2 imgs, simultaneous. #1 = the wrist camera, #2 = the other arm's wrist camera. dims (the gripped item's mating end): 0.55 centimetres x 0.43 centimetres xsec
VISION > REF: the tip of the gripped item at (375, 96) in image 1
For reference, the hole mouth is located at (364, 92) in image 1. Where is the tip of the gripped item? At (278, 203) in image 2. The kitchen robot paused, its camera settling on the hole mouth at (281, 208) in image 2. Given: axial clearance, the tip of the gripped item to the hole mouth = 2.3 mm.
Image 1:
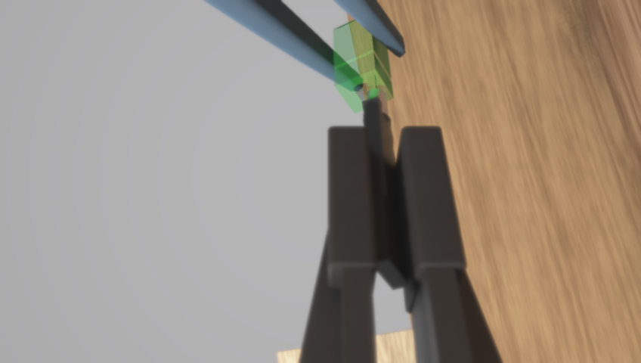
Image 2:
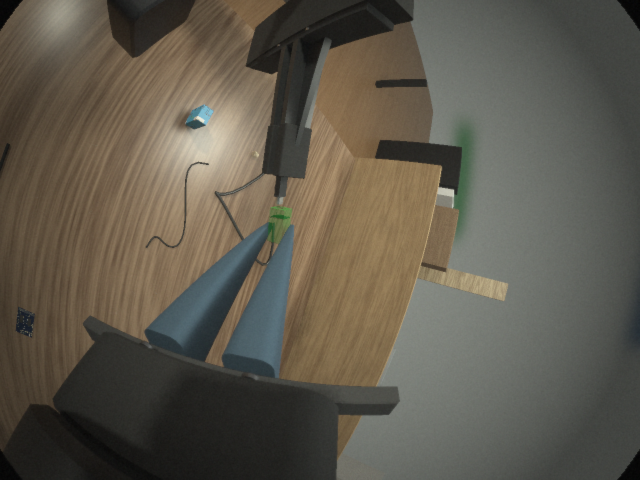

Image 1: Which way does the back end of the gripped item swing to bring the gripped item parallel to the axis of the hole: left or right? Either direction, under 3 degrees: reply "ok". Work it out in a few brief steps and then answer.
Tip at (375, 96)
30 mm back along its center line: (383, 194)
If it were straight, that would be at (384, 194)
The difference has a component of 0.8 px left
At about 4.75 px/mm, that's 0.8 / 4.75 = 0.2 mm
Its back end leans asin(0.2 / 30) = 0° that way
Answer: ok
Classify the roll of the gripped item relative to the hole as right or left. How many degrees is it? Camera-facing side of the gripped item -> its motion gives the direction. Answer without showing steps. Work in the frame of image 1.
3 degrees right
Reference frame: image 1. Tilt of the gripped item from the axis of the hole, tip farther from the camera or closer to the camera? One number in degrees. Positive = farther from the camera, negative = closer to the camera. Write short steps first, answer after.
Tip at (375, 96)
30 mm back along its center line: (383, 194)
If it were straight, that would be at (384, 194)
The difference has a component of 0.7 px closer to the camera
At about 2.75 px/mm, that's 0.7 / 2.75 = 0.3 mm
Its back end leans asin(0.3 / 30) = 1° that way, so its tip points farther from the camera
Answer: 1
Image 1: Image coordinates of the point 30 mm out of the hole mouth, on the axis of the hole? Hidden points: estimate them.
(371, 188)
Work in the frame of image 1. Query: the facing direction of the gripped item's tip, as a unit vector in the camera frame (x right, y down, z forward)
[0.00, -0.78, 0.62]
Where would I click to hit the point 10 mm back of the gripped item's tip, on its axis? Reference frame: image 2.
(280, 189)
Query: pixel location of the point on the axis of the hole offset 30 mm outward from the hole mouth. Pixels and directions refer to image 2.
(287, 163)
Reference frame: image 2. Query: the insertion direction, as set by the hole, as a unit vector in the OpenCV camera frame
[-0.15, 0.95, 0.28]
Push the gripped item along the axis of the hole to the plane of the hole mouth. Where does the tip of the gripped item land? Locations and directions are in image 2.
(278, 207)
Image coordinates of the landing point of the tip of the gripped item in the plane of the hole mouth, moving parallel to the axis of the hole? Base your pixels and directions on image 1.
(374, 89)
